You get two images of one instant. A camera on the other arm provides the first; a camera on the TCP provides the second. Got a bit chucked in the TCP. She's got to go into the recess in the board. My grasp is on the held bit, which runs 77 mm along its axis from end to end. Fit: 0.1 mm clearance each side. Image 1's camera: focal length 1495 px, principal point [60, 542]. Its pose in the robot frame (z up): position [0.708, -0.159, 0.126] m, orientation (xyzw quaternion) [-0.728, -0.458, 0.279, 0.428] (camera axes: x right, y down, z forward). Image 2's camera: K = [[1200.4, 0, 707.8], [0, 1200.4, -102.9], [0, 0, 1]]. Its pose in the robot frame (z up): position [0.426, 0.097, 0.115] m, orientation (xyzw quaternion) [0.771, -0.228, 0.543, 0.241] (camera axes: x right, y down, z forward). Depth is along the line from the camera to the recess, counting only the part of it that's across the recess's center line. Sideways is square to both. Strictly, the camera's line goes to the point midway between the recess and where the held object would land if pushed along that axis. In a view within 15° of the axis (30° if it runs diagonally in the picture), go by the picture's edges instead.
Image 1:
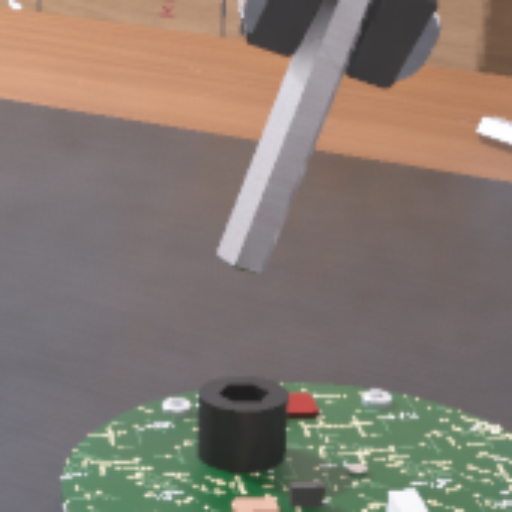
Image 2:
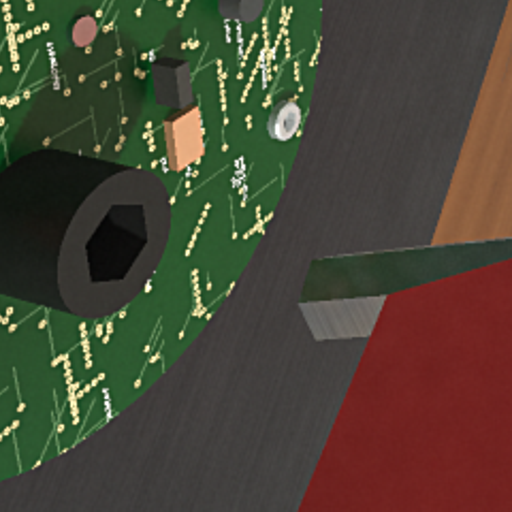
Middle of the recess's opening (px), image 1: [243, 393]
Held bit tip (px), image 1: [239, 264]
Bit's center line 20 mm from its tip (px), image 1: [281, 159]
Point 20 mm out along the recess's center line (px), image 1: [248, 293]
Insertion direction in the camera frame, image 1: [0.01, 0.88, 0.48]
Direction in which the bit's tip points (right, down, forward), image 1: [-0.31, 0.84, 0.44]
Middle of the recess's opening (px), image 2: [117, 242]
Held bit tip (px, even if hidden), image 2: [324, 296]
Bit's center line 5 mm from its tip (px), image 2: [360, 293]
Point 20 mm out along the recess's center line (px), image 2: [260, 279]
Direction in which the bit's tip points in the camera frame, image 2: [-0.91, 0.20, 0.37]
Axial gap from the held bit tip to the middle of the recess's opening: 26.5 mm
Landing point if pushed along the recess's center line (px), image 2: [135, 248]
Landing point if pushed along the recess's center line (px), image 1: [234, 398]

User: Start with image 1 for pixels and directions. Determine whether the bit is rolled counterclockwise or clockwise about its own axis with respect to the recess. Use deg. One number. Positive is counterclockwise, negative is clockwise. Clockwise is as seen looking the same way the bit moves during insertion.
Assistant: 4

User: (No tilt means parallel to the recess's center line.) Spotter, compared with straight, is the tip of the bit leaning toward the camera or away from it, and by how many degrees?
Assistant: Toward the camera, 3°

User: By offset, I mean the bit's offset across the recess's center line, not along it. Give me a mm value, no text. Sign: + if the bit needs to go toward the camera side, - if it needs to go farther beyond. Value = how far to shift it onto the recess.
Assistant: -2.9

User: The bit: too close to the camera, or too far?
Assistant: Too close

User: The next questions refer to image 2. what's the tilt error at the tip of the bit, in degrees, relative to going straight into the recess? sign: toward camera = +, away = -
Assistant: -13°

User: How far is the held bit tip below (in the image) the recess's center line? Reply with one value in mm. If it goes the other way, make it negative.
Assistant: 0.0
